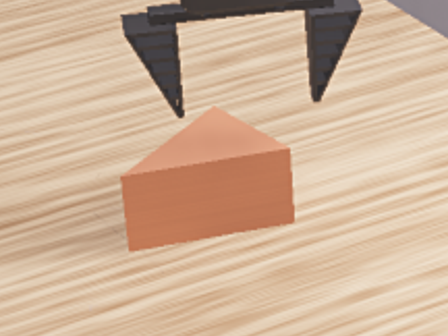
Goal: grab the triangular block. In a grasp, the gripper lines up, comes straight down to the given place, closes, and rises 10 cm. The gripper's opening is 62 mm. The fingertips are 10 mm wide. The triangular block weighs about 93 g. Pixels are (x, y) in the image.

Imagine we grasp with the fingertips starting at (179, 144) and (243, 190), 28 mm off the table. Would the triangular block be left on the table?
No
